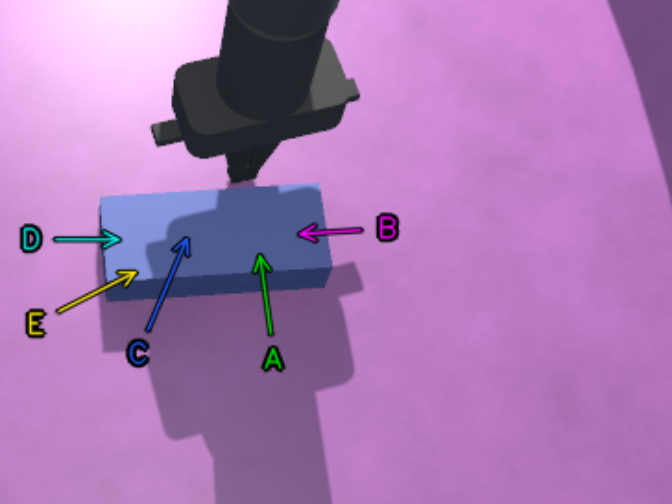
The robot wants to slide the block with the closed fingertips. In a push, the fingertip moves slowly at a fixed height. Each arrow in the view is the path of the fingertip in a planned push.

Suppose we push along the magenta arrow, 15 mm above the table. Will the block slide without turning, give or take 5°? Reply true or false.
true
